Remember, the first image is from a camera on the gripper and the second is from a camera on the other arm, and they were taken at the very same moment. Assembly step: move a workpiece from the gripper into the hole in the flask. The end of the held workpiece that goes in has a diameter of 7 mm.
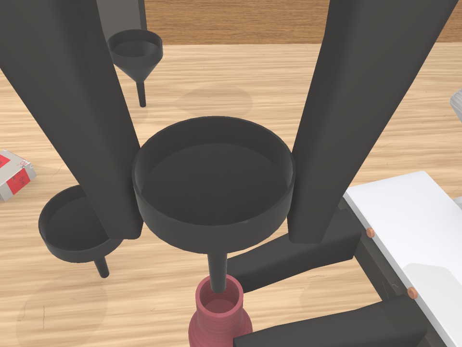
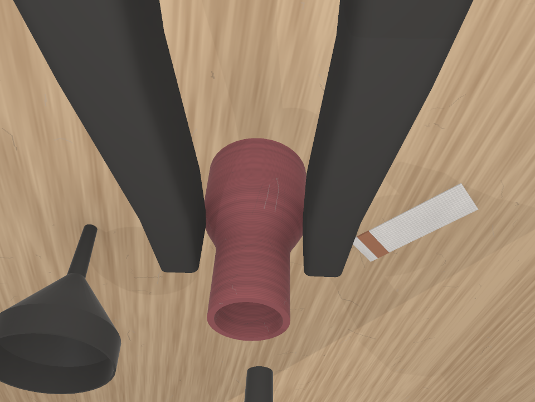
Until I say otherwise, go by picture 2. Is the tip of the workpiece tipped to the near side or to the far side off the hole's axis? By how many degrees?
0°
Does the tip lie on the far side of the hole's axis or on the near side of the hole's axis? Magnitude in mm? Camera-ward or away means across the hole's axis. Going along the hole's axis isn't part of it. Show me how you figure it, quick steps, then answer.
Picture 2: tip at (259, 372), hole at (248, 320)
Picture 1: tip at (218, 286), hole at (219, 294)
Let g be the gap along the axis, d the offset away from picture 2's camera, and s the offset to the right in picture 2
s ≈ 3.1 mm
In picture 2 it looks 10.4 mm out along the axis: 0.87 g + 0.5 d - 0.01 s = 10.4
In picture 1 it looks -0.3 mm across the axis (right is positive): -0.98 d + 0.2 s = -0.3
Solving: g = 11.5 mm, d = 0.9 mm
Final answer: 0.9 mm to the far side
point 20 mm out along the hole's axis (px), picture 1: (218, 266)
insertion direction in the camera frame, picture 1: [0.00, 0.72, 0.70]
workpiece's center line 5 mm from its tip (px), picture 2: (258, 395)
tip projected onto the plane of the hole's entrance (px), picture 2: (261, 323)
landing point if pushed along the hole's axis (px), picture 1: (218, 302)
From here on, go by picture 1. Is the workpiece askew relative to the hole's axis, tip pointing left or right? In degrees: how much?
0°
